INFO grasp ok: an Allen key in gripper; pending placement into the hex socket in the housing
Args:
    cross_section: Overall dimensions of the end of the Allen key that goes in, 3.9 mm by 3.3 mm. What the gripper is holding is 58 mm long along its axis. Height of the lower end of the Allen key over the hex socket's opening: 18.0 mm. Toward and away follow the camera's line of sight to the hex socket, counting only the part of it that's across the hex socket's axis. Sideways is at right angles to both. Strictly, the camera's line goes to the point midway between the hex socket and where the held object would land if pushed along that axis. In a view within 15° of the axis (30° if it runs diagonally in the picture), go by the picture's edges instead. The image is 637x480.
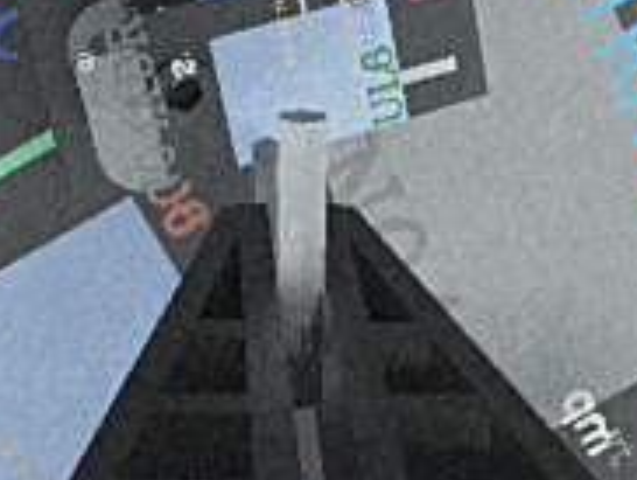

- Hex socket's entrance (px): x=184, y=94
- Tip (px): x=267, y=152
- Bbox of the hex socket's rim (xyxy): [165, 75, 203, 112]
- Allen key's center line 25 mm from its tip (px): x=278, y=232
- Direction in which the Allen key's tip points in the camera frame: [0.01, -0.30, 0.96]
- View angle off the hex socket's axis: 21°
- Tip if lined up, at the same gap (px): x=215, y=148
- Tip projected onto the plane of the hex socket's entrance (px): x=232, y=98
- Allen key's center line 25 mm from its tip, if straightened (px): x=328, y=245
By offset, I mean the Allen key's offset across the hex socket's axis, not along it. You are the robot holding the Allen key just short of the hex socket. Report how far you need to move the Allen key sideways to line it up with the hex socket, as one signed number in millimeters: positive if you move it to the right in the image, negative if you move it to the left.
-4.4 mm
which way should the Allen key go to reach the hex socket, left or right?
left
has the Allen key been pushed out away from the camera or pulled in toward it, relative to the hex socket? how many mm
pushed out away from the camera, 3.5 mm
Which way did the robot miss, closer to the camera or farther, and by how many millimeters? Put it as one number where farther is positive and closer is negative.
+3.5 mm
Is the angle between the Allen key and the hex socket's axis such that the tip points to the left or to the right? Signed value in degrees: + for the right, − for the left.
7
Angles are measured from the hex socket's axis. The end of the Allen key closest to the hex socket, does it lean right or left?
It leans right.
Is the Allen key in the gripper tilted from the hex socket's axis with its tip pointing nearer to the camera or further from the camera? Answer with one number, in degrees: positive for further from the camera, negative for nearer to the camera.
8
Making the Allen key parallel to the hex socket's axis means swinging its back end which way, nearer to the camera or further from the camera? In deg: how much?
8° further
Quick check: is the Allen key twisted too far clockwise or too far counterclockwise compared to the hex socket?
clockwise
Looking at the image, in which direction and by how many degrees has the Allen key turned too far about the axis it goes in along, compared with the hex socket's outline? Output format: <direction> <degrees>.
clockwise 13
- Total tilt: 11°
